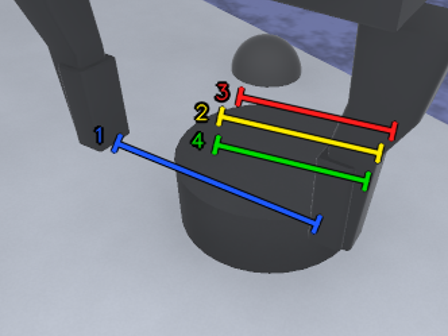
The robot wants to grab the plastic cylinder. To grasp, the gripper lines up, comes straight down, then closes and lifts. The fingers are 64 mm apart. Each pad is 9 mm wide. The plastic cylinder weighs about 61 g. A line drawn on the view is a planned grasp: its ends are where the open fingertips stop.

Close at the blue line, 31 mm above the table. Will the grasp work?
No.
